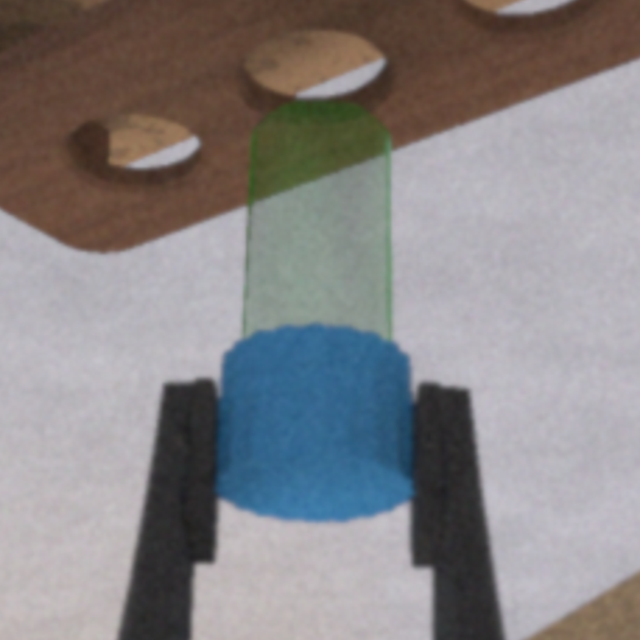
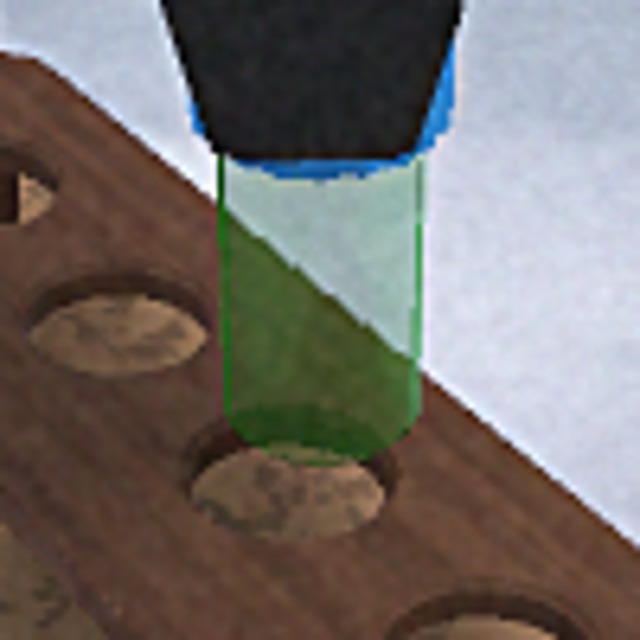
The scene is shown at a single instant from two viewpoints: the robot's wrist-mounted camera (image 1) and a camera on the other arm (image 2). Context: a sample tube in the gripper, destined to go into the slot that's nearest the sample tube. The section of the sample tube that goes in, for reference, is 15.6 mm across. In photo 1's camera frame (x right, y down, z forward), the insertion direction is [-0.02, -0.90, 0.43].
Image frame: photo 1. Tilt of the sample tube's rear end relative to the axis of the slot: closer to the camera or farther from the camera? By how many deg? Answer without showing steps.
closer, 2 degrees

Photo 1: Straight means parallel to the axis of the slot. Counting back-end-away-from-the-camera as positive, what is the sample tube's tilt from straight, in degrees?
-2 degrees

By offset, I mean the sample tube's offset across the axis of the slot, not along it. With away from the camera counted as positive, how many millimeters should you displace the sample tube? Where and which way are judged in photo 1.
-2.6 mm

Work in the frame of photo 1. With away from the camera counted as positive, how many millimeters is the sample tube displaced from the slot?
2.6 mm

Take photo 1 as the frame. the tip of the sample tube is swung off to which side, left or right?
right

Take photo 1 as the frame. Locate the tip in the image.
[320, 136]

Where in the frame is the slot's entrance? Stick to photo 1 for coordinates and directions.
[315, 80]

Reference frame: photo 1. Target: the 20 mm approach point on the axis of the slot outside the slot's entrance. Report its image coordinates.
[319, 237]

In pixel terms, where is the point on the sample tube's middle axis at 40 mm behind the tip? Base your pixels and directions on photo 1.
[314, 473]

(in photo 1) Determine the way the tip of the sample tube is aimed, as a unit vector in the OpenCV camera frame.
[0.02, -0.89, 0.46]

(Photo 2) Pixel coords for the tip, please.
[322, 410]

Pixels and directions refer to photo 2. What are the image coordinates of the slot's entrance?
[288, 470]

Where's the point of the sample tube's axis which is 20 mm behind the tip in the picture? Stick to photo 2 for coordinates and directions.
[321, 203]

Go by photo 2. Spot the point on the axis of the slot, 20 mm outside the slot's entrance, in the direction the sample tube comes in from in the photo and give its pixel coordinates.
[294, 263]

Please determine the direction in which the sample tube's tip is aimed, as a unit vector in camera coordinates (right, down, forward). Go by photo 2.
[-0.01, 0.80, 0.60]

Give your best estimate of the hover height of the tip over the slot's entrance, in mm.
5.7 mm

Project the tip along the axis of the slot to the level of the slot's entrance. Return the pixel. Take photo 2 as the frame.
[319, 467]

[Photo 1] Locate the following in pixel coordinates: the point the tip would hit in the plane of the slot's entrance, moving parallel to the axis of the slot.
[319, 94]
